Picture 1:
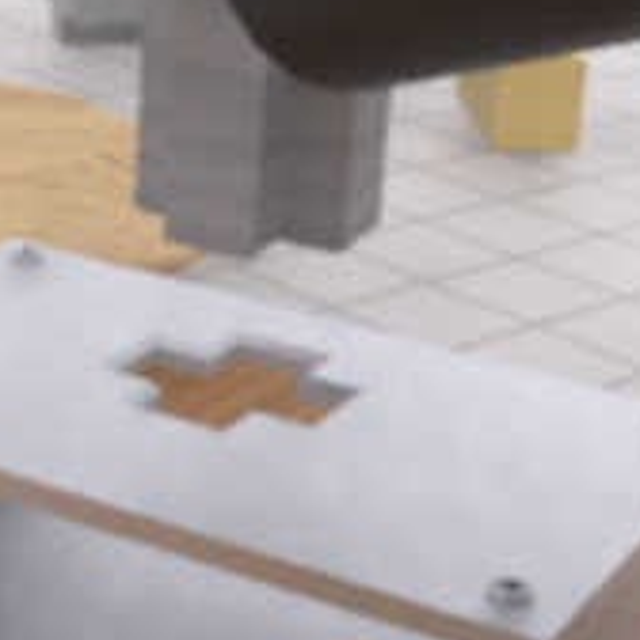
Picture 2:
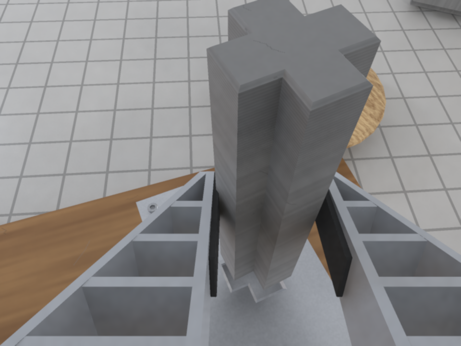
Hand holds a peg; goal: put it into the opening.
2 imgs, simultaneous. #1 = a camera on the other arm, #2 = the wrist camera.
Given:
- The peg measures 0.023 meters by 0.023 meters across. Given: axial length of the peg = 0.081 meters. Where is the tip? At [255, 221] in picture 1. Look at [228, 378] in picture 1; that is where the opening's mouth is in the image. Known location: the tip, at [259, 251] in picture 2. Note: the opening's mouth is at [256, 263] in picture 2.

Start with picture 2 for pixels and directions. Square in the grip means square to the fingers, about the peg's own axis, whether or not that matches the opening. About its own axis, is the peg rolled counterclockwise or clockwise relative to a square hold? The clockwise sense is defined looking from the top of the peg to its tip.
Counterclockwise

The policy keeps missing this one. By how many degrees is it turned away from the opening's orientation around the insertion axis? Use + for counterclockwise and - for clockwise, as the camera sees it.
3°

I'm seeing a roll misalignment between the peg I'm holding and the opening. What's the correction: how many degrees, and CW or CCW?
3° CW

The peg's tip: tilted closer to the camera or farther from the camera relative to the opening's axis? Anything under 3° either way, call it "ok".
ok

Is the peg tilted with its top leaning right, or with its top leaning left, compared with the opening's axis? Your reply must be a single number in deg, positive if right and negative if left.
-1

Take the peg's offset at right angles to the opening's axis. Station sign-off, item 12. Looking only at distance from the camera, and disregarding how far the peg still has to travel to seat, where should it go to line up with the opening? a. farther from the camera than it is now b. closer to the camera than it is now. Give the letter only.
a
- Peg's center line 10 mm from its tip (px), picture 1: [262, 128]
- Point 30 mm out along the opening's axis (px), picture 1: [250, 106]
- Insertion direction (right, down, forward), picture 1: [-0.04, 0.94, 0.34]
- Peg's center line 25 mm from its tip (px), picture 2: [265, 217]
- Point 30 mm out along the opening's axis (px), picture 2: [263, 229]
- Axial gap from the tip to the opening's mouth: 18.6 mm
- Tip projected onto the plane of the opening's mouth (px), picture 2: [254, 271]
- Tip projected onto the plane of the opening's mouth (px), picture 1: [241, 388]
